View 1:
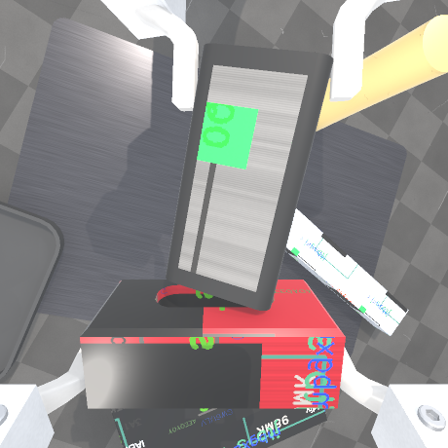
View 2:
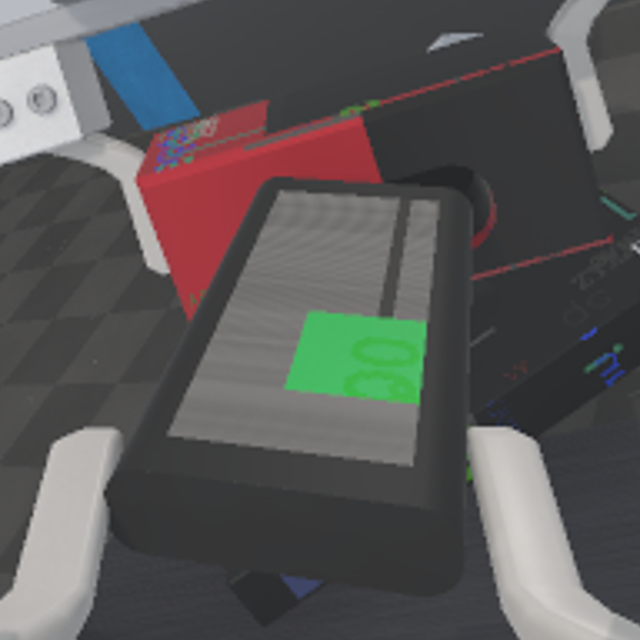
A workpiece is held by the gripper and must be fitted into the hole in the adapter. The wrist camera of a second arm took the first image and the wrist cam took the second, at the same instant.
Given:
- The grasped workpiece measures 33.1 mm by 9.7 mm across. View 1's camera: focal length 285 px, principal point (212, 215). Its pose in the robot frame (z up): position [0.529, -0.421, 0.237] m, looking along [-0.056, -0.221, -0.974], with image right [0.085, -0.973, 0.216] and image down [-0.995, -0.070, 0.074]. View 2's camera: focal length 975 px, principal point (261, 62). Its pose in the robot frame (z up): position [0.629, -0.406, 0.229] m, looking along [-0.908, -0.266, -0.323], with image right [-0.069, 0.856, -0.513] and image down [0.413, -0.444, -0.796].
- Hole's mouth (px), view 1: (214, 295)
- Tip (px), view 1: (217, 288)
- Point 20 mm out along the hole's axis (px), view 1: (214, 237)
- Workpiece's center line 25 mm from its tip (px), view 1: (233, 209)
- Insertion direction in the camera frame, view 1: [0.00, 0.98, 0.21]
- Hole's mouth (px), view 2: (375, 231)
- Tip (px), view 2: (362, 211)
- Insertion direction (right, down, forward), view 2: [0.04, -0.25, 0.97]
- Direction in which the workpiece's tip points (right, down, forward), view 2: [0.21, -0.30, 0.93]
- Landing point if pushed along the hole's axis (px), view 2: (359, 197)
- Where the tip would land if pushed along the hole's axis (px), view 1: (216, 305)

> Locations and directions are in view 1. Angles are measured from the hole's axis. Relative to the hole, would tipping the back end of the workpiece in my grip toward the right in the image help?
No

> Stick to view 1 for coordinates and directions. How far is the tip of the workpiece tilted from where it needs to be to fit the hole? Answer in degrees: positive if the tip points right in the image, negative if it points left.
-11°

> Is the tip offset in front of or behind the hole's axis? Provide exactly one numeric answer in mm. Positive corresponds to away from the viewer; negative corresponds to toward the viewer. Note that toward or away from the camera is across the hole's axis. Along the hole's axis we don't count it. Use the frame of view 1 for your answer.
-6

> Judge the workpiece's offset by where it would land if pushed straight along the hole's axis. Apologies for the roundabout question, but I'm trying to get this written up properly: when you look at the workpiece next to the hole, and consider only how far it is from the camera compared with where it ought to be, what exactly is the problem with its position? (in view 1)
It's too close to the camera

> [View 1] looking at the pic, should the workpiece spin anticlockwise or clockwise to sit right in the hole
anticlockwise

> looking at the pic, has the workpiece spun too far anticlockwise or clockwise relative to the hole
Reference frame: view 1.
clockwise

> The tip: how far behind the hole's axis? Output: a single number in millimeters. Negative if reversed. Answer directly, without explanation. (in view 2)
-6

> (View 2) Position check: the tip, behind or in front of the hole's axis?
In front
